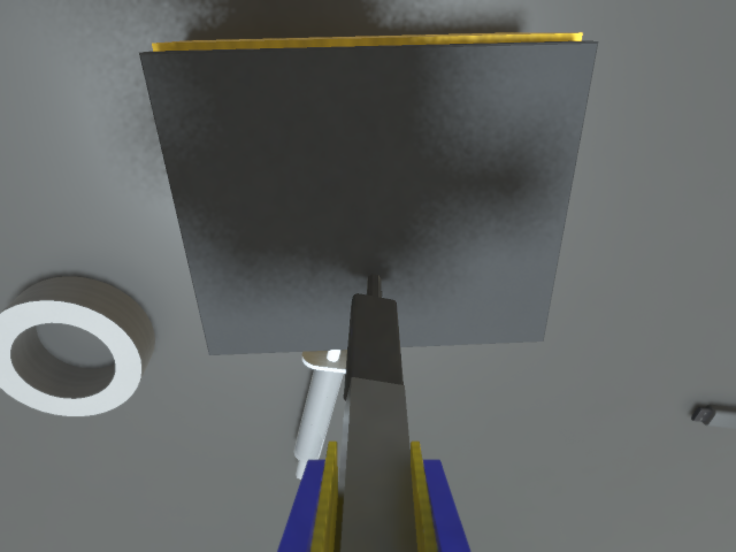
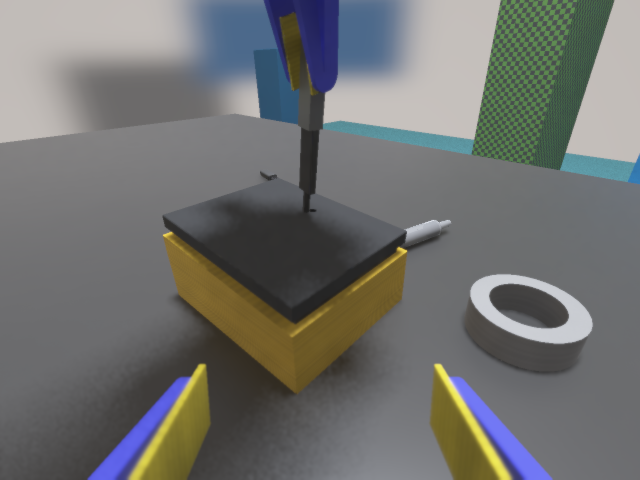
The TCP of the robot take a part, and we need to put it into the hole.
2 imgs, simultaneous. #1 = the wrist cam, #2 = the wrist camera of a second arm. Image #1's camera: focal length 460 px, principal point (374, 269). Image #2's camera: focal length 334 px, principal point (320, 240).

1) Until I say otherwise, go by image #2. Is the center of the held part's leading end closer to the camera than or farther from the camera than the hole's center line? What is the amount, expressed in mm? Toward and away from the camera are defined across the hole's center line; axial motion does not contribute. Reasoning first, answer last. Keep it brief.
Image #2: leading end at (306, 211), hole at (312, 210)
Image #1: leading end at (374, 279), hole at (374, 294)
Let g be the gap along the axis, d the offset away from image #2's camera, and s the offset to the right in image #2
s ≈ -3.4 mm
In image #2 it looks -0.5 mm out along the axis: 0.9 g + 0.45 d = -0.5
In image #1 it looks 0.2 mm across the axis (right is positive): 0.65 d - 0.76 s = 0.2
Solving: g = 1.3 mm, d = -3.7 mm
Final answer: 3.7 mm closer
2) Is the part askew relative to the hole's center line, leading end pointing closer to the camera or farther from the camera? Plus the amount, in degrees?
2° farther
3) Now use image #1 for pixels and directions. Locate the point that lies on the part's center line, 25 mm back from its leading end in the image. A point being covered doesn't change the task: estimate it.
(374, 337)
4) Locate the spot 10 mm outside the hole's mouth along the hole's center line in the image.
(376, 314)
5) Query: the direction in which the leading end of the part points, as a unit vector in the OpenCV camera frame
[0.00, -0.46, 0.89]
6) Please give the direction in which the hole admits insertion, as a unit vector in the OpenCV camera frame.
[-0.04, -0.46, 0.89]
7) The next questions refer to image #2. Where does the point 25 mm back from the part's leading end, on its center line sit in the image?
(308, 164)
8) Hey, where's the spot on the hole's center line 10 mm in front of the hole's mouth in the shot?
(313, 193)
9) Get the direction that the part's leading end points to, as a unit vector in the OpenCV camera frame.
[-0.07, 0.84, 0.55]
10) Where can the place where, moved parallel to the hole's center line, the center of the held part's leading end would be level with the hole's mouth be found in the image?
(306, 213)
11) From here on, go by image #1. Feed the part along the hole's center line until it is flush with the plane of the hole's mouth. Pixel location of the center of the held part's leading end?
(373, 277)
